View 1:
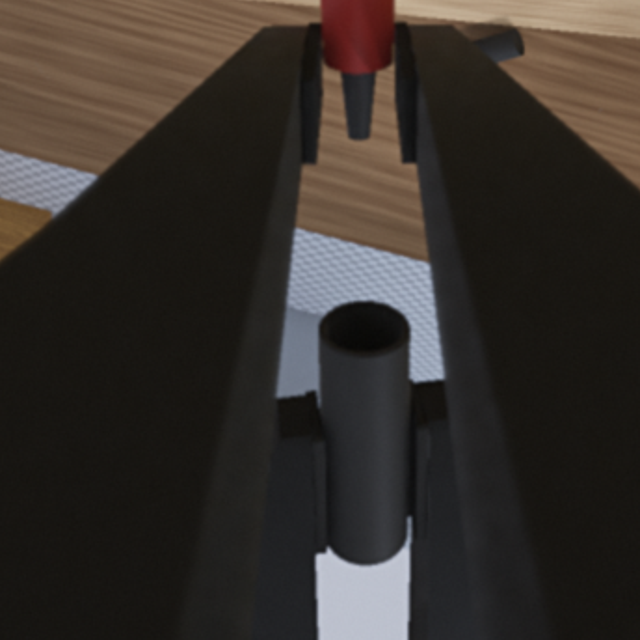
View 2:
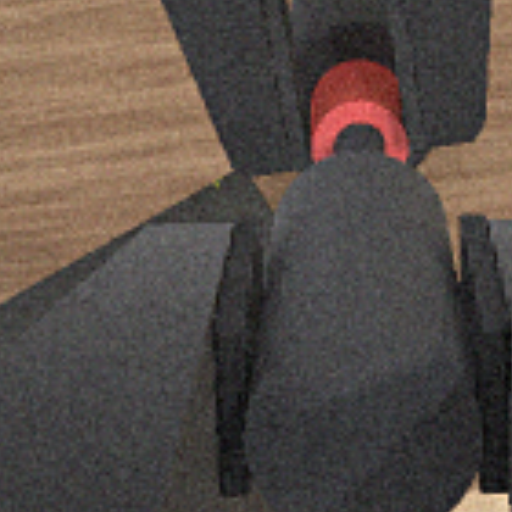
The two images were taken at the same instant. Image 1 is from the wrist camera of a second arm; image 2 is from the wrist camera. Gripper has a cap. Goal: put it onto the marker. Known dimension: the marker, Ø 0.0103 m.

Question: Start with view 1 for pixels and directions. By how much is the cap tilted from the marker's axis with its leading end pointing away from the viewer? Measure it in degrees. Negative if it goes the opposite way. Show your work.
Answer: Leading end at (364, 326)
30 mm back along its center line: (365, 495)
If it were straight, that would be at (365, 495)
The difference has a component of 0.0 px toward the viewer
At about 5.31 px/mm, that's 0.0 / 5.31 = 0.0 mm
Its rear end leans asin(0.0 / 30) = 0° that way
Answer: 0
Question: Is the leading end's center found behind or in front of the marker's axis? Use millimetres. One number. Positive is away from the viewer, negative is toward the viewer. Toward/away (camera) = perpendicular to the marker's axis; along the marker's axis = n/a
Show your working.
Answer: View 1: leading end at (364, 326), marker at (359, 136)
View 2: leading end at (360, 234), marker at (360, 178)
Let g be the gap along the axis, d the offset away from view 1's camera, and s the offset to the right in view 1
s ≈ 0.5 mm
In view 1 it looks 26.7 mm out along the axis: 0.91 g - 0.41 d = 26.7
In view 2 it looks 4.2 mm out along the axis: 0.28 g + 0.95 d - 0.15 s = 4.2
Solving: g = 27.7 mm, d = -3.7 mm
Answer: -3.7
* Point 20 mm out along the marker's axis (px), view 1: (360, 265)
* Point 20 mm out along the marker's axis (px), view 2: (361, 248)
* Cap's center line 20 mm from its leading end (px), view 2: (361, 331)
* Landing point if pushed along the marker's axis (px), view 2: (359, 139)
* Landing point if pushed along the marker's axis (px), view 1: (362, 147)
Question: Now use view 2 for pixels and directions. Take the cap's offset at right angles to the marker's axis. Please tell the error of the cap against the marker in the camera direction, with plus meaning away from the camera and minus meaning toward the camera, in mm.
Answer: -3.7 mm
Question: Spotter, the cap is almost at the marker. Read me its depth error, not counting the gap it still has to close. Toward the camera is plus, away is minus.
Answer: +3.7 mm
